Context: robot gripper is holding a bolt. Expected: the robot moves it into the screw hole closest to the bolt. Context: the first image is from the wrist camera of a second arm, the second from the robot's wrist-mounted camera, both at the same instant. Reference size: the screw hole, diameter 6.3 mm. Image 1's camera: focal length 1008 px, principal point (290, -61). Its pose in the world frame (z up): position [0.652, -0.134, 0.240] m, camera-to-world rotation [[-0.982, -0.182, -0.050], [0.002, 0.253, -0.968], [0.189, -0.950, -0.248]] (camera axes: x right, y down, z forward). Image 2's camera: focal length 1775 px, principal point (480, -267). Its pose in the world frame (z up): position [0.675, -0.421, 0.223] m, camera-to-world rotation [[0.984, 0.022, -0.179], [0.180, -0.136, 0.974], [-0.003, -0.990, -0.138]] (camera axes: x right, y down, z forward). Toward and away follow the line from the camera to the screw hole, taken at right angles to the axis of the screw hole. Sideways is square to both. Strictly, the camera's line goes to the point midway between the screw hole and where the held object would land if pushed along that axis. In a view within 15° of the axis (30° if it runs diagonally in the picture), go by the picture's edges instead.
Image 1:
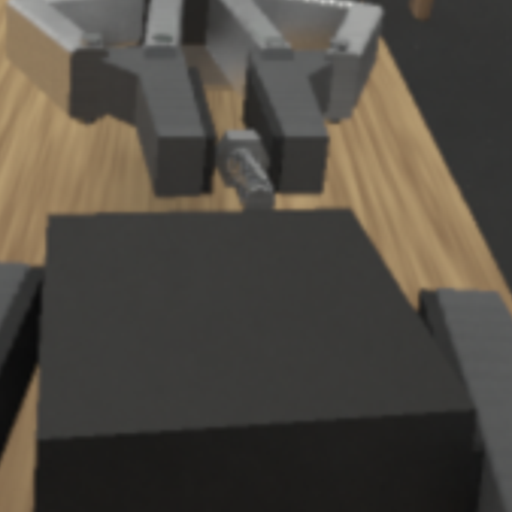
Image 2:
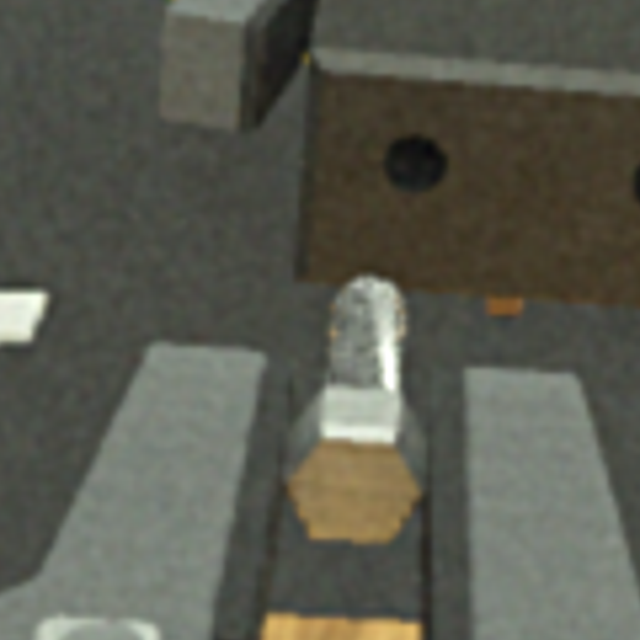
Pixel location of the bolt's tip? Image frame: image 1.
(259, 203)
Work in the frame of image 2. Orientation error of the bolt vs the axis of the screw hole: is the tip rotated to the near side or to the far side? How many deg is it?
0.0°
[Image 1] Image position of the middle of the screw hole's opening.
(268, 273)
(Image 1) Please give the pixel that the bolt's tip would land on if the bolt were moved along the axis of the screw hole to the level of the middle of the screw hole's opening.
(290, 275)
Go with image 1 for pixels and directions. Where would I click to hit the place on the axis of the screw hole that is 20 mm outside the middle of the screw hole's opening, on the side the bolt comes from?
(245, 213)
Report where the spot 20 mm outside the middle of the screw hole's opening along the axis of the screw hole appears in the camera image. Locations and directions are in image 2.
(409, 278)
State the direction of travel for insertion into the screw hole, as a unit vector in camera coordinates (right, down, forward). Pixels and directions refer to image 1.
[0.21, 0.17, -0.96]
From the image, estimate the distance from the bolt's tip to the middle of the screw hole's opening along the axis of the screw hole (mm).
24.5
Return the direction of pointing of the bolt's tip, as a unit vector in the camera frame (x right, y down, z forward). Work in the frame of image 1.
[0.21, 0.17, -0.96]
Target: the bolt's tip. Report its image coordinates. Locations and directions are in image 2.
(369, 309)
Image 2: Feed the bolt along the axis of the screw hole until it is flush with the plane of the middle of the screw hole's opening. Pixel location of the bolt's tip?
(381, 165)
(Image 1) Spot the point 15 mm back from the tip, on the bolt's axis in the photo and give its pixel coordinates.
(244, 168)
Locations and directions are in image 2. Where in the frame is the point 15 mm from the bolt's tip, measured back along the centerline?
(359, 423)
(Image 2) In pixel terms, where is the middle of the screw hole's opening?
(415, 164)
